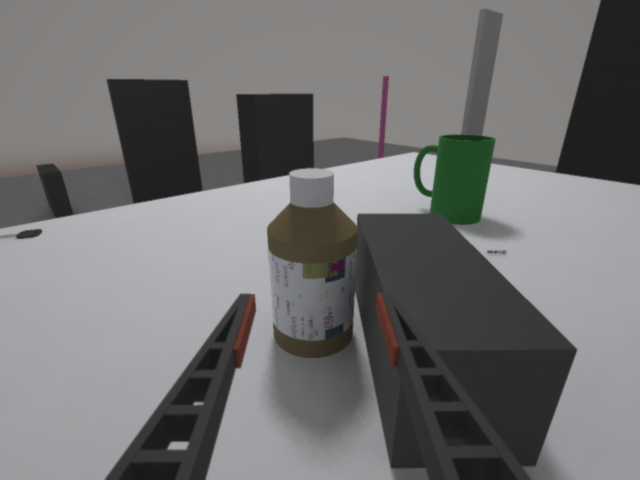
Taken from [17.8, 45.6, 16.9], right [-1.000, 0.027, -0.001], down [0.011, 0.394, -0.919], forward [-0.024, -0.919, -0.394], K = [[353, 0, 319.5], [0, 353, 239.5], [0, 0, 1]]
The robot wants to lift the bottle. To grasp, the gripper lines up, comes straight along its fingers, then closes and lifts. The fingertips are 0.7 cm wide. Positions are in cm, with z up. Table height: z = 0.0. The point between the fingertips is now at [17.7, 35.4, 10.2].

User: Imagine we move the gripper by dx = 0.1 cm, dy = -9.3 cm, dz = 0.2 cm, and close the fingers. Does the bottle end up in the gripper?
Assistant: No

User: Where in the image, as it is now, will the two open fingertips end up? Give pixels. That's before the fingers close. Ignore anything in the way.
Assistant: [275, 209] and [346, 209]

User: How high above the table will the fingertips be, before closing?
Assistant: 10.4 cm
